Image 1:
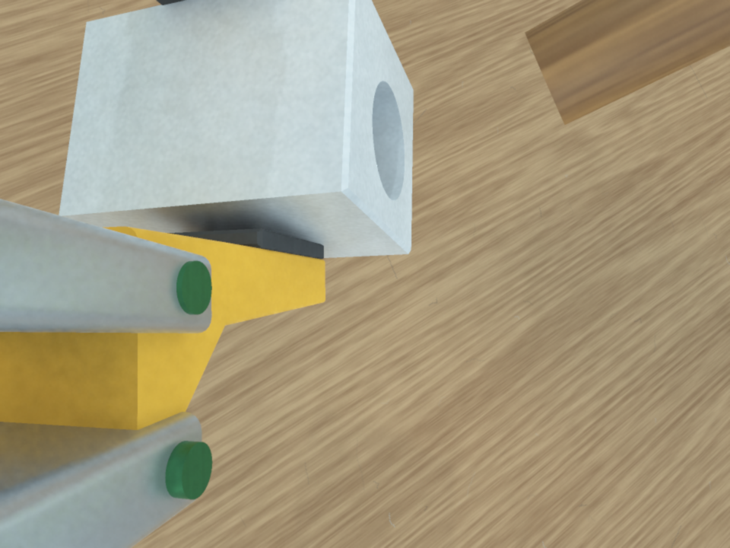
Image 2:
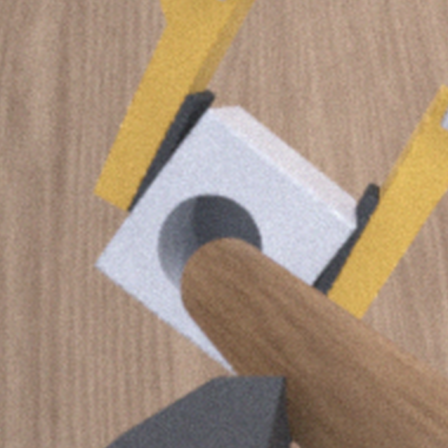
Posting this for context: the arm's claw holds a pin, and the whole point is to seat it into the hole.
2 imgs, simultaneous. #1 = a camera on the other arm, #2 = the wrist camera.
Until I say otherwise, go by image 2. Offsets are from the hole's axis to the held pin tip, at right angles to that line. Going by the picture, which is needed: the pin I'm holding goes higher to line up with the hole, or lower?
higher
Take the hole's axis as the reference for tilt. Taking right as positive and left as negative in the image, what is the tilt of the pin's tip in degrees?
-20°
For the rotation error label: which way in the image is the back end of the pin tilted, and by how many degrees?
Right, 20°
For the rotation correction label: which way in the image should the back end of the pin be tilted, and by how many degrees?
Left, 20°
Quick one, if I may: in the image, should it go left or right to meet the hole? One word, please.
left
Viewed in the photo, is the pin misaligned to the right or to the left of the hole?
Right
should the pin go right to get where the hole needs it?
no
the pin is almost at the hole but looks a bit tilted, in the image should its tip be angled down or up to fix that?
its tip should be angled down.
